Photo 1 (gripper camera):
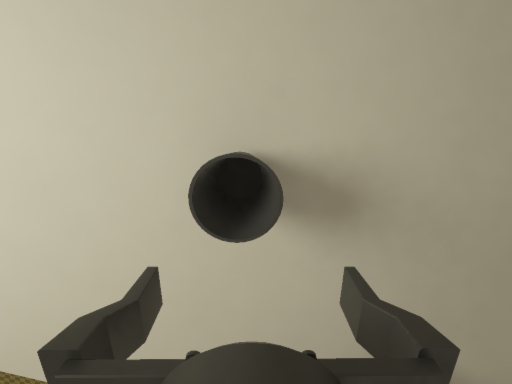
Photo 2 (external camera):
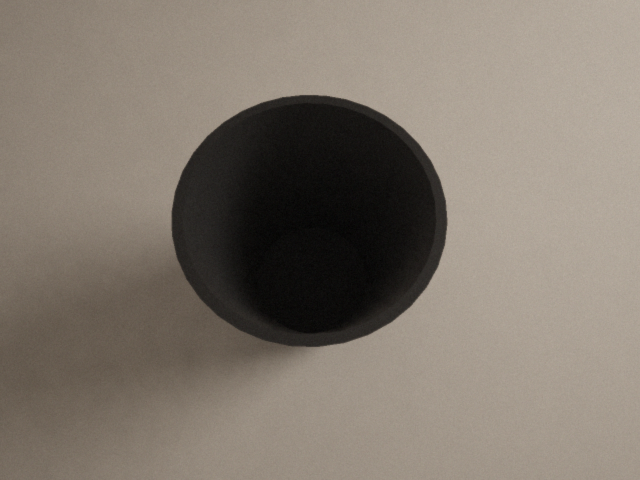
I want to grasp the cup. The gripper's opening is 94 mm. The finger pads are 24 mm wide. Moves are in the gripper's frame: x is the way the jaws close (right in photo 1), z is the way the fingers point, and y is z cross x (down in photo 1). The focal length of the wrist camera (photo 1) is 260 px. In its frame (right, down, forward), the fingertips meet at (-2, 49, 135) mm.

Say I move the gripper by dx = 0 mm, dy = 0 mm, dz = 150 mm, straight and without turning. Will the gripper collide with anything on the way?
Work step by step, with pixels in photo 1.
Path of the gripper's tip: (251, 286) to (252, 193)
Height above the table: 194 mm to 44 mm
After 109 mm, a finger hits the cup at (195, 219).
Answer: Yes.

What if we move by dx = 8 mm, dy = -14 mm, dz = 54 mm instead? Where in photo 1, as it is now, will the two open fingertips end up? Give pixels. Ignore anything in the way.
(196, 218) and (330, 219)

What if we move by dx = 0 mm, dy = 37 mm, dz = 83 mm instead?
(197, 258) and (305, 258)

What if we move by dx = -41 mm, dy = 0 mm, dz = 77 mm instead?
(141, 222) and (259, 222)

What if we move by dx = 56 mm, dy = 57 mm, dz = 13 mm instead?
(266, 348) and (412, 347)
